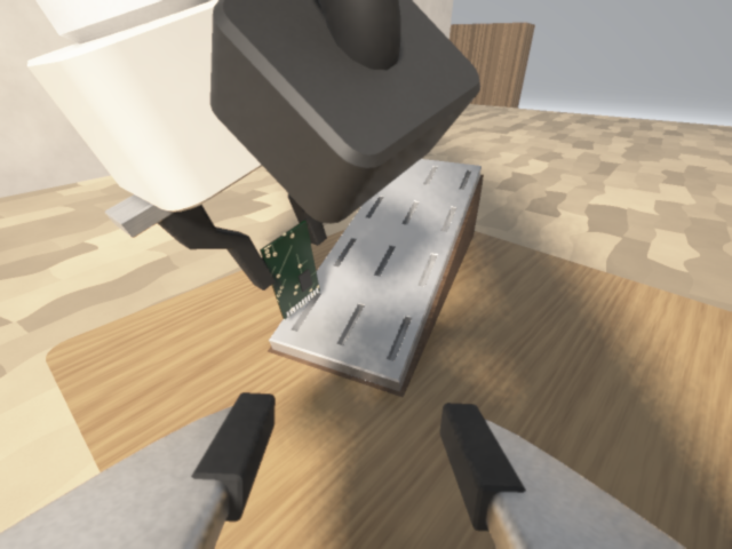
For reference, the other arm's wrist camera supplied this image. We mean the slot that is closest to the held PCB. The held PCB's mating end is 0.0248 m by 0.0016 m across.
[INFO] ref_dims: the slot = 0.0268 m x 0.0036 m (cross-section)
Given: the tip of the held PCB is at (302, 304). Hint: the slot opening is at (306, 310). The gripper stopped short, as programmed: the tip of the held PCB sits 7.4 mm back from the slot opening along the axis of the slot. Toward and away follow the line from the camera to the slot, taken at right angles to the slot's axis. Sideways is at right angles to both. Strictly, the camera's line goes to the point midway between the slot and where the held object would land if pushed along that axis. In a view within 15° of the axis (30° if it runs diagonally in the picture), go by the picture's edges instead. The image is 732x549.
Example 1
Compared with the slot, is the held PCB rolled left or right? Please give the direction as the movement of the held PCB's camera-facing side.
Left

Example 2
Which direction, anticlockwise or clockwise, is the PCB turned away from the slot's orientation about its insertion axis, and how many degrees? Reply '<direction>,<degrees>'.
clockwise,18

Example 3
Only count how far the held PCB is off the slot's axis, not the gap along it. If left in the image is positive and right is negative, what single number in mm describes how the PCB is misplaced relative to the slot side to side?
+1 mm

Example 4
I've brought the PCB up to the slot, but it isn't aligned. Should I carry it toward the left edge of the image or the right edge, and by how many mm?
The right edge, 1 mm

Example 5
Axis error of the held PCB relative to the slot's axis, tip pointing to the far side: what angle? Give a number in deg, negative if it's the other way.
+2

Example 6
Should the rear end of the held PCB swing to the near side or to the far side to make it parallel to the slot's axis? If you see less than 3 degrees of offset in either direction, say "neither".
neither

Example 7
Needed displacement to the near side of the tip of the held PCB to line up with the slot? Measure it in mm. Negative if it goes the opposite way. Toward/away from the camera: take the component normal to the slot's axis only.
-2

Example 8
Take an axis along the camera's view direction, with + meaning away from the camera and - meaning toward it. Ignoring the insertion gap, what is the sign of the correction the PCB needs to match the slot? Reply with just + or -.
+

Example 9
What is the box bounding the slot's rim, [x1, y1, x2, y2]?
[290, 292, 321, 331]

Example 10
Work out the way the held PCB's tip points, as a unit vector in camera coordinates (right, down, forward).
[0.04, 0.69, 0.72]

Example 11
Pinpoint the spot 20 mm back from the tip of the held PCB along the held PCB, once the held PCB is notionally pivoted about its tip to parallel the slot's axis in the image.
(293, 277)

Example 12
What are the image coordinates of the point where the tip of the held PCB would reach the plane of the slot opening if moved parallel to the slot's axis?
(305, 313)

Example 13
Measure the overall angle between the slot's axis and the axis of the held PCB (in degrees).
3 degrees
